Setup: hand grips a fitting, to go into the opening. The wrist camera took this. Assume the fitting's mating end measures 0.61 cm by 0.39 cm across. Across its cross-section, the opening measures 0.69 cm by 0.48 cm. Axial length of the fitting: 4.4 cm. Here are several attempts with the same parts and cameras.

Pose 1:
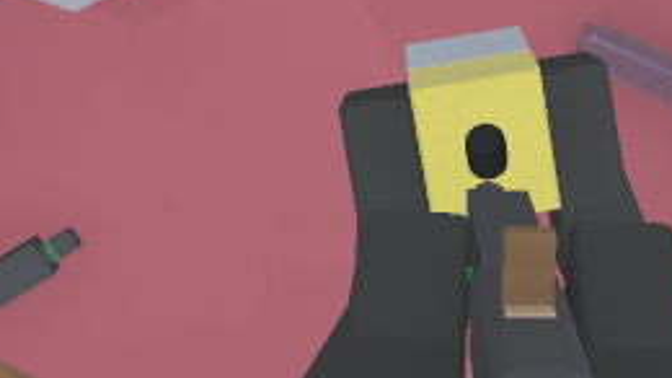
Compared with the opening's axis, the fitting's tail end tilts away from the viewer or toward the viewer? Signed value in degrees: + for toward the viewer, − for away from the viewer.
1
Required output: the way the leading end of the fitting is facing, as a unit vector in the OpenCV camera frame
[-0.05, -0.18, 0.98]

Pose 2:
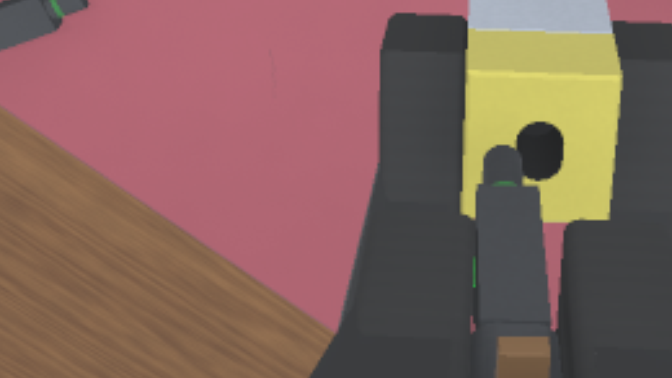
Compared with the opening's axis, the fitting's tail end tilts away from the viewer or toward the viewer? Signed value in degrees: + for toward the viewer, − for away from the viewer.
-7
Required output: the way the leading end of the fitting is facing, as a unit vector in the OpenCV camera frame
[0.00, -0.51, 0.86]

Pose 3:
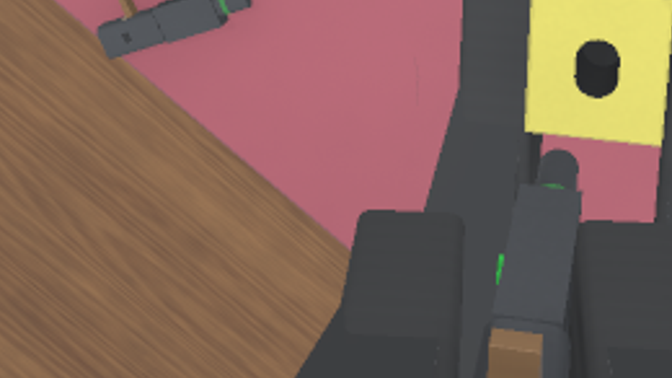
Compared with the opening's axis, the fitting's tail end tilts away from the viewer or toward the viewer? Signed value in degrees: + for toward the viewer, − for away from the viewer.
-9
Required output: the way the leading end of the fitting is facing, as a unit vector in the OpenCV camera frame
[0.18, -0.49, 0.85]

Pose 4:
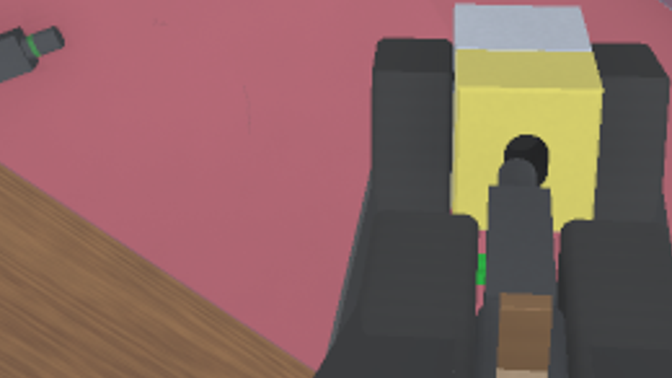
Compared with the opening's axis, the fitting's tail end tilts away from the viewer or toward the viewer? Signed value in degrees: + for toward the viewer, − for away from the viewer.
0
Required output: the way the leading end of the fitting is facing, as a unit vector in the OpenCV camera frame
[0.04, -0.38, 0.92]

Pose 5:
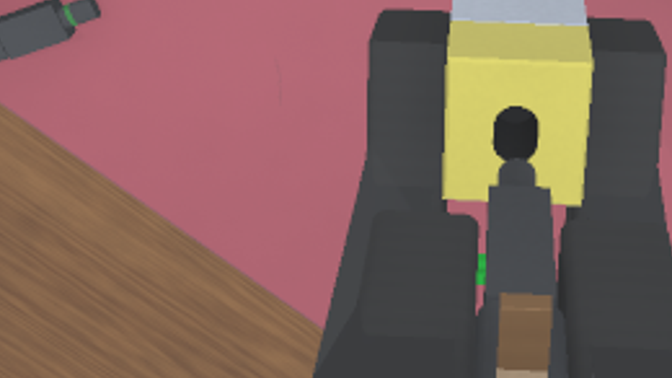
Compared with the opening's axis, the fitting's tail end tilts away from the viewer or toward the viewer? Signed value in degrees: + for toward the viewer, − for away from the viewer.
0
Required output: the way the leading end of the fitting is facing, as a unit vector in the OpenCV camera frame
[0.04, -0.38, 0.92]

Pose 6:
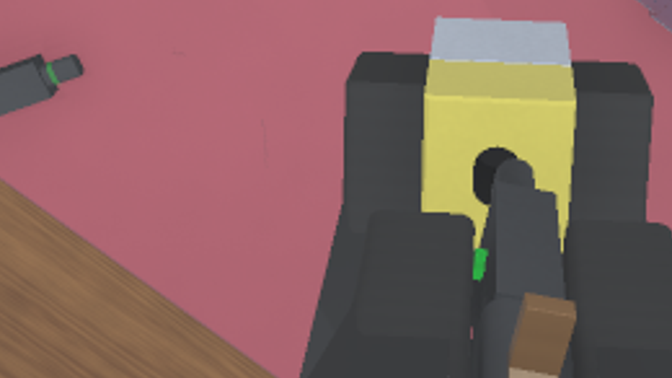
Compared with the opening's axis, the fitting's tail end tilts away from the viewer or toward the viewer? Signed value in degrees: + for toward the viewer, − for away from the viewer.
-4
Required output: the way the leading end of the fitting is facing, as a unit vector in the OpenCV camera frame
[0.03, -0.39, 0.92]

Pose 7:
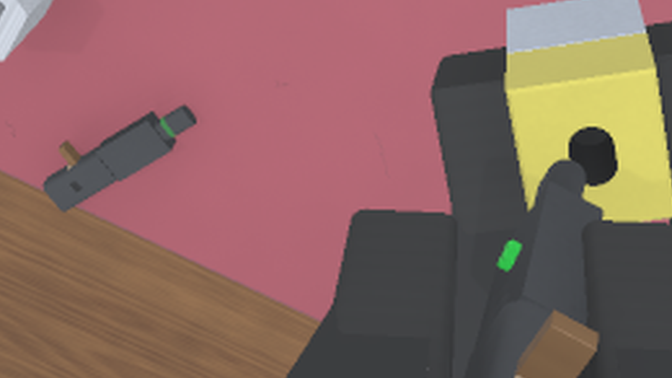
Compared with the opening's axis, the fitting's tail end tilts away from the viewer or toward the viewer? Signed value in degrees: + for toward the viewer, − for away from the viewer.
-3
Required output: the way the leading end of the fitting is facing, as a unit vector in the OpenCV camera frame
[0.20, -0.40, 0.89]

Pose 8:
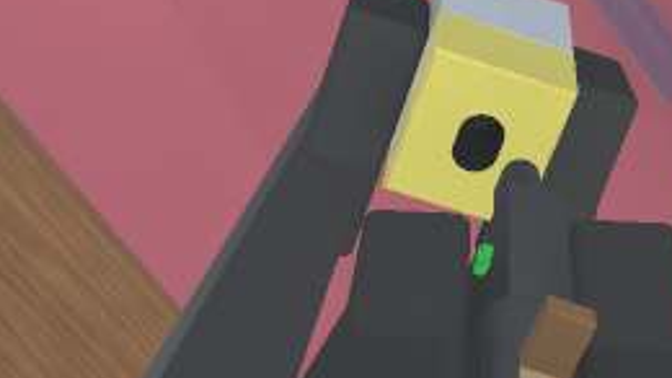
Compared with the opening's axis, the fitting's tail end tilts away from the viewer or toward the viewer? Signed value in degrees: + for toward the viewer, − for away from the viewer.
0
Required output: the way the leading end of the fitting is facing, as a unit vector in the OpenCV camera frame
[0.04, -0.38, 0.92]
